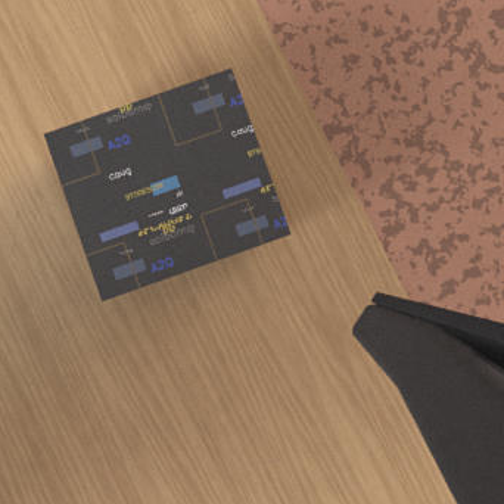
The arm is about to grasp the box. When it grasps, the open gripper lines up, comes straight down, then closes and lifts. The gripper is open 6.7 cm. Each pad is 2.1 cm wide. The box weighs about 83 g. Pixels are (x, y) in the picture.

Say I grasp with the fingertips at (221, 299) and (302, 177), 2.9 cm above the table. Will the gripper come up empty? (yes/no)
yes
